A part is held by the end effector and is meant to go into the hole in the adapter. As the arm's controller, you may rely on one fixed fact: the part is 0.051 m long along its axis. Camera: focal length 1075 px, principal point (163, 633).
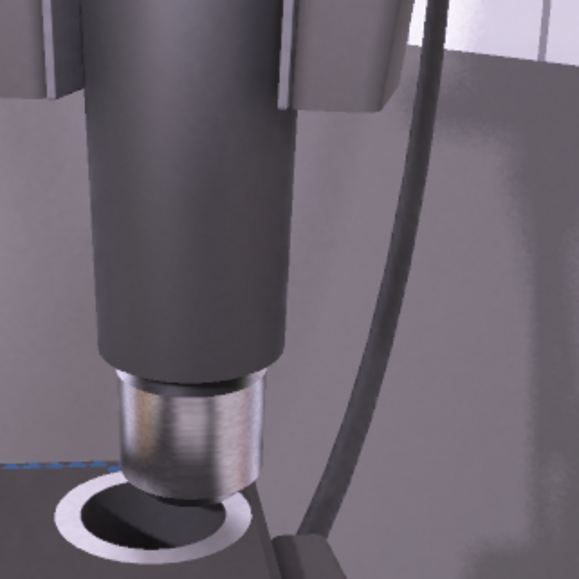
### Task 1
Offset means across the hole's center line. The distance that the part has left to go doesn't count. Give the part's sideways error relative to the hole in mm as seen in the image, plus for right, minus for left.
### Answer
+3.7 mm
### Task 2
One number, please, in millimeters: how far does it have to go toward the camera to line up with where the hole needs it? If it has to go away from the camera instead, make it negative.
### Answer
+1.8 mm
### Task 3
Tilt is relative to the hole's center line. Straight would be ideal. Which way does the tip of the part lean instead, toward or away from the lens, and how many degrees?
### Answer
Away from the lens, 2°
